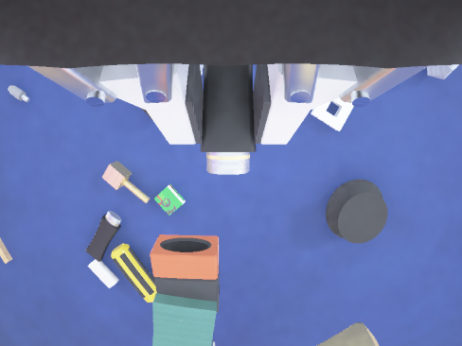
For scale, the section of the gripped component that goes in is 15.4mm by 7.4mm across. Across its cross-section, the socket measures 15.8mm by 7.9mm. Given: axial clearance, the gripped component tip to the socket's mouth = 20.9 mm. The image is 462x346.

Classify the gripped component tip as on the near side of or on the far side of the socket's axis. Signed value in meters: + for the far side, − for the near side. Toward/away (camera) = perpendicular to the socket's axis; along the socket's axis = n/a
0.0146

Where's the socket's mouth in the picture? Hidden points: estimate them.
(185, 244)

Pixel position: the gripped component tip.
(228, 171)

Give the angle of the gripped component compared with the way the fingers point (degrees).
57°

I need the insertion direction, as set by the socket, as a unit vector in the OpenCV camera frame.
[0.00, 0.96, 0.28]

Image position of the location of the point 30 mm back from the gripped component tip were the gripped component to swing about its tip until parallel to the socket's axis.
(228, 87)
